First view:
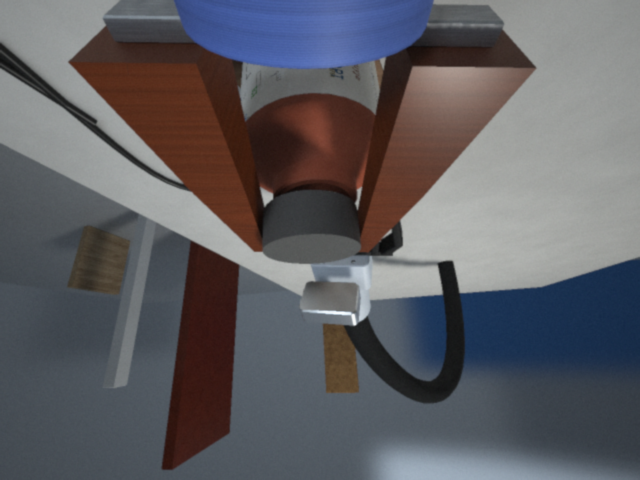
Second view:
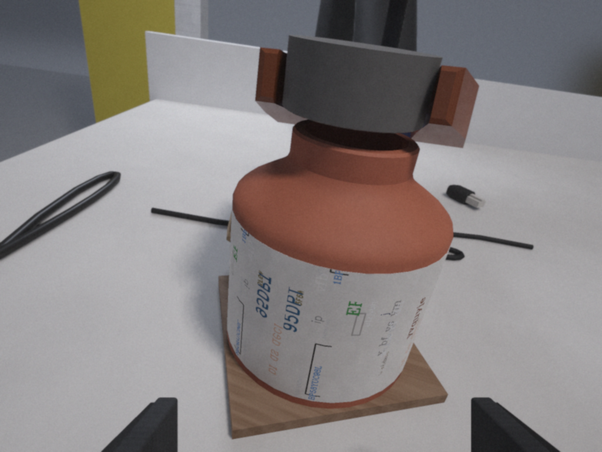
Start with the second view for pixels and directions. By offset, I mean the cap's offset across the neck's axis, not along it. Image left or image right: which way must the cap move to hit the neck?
Image right
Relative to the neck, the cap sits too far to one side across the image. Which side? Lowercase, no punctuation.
left
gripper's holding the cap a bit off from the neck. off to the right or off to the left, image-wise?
to the left
